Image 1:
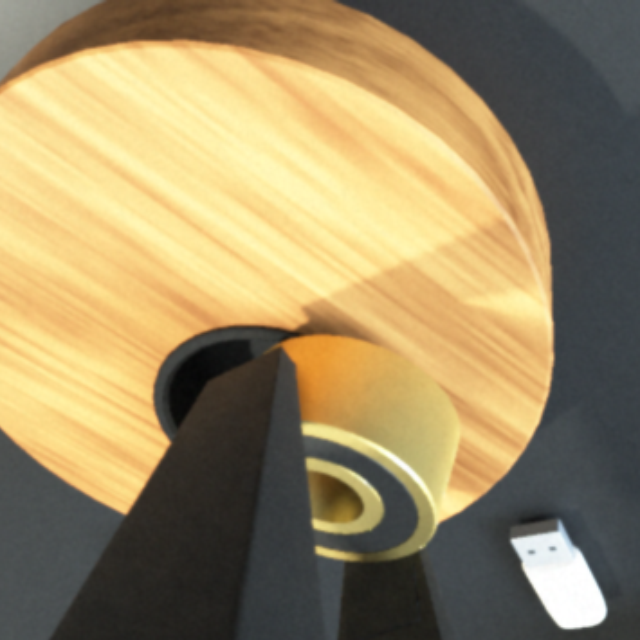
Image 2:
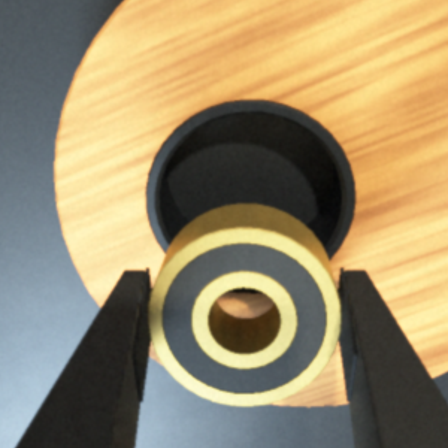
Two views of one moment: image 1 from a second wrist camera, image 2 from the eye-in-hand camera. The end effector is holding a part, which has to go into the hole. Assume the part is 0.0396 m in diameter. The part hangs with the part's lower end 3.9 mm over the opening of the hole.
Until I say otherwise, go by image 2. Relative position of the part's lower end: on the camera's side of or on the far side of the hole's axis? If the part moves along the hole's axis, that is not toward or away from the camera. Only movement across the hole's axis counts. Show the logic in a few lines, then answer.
Image 2: leading end at (246, 287), hole at (250, 204)
Image 1: leading end at (351, 414), hole at (268, 422)
Let g be the gap along the axis, d the offset away from image 2's camera, and s the offset to the right in image 2
s ≈ -1.2 mm
In image 2 it looks 18.8 mm out along the axis: 0.41 g + 0.91 d + 0.01 s = 18.8
In image 1 it looks -5.7 mm out along the axis: 0.73 g - 0.48 d - 0.48 s = -5.7
Solving: g = 3.9 mm, d = 18.9 mm
Final answer: far side

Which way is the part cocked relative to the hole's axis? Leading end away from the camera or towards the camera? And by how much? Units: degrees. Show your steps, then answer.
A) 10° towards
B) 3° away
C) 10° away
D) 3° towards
Leading end at (246, 287)
10 mm back along its center line: (245, 304)
If it were straight, that would be at (246, 311)
The difference has a component of 6.7 px towards the camera
At about 3.92 px/mm, that's 6.7 / 3.92 = 1.7 mm
Its rear end leans asin(1.7 / 10) = 10° that way, so its leading end points away from the camera
Final answer: C

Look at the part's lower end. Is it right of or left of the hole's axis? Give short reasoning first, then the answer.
Leading end at (246, 287), hole at (250, 204)
Gap along the axis ≈ 3.9 mm
Pushed straight in, it lands at (246, 279)
Its miss has a component of 5.3 px left
Scale that way ≈ 4.43 px/mm
Offset = 5.3 / 4.43 = 1.2 mm
Final answer: left

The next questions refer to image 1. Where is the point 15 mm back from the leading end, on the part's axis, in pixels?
(327, 479)

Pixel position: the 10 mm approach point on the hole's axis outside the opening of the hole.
(257, 460)

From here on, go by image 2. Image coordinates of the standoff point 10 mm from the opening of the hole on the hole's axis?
(251, 225)

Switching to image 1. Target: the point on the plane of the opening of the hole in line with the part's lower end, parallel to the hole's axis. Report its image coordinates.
(354, 399)

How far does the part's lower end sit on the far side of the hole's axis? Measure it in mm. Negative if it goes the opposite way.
-11.7

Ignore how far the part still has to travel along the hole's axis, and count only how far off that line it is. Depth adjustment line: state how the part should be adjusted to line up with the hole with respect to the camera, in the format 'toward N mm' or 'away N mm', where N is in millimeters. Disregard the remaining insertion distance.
away 11.7 mm

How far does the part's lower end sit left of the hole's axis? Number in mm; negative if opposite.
-14.9

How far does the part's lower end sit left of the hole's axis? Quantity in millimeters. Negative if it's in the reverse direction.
-14.9
